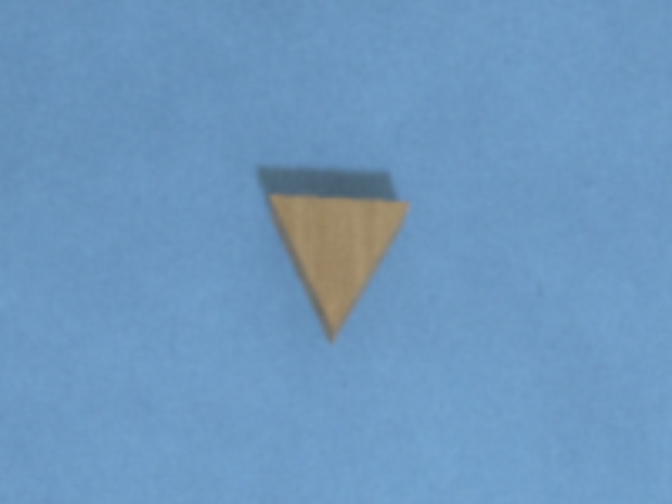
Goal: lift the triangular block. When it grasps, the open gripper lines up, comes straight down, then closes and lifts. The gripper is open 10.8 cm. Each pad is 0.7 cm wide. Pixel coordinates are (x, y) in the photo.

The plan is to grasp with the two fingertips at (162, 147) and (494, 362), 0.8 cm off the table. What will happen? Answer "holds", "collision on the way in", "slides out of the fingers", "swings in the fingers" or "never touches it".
holds
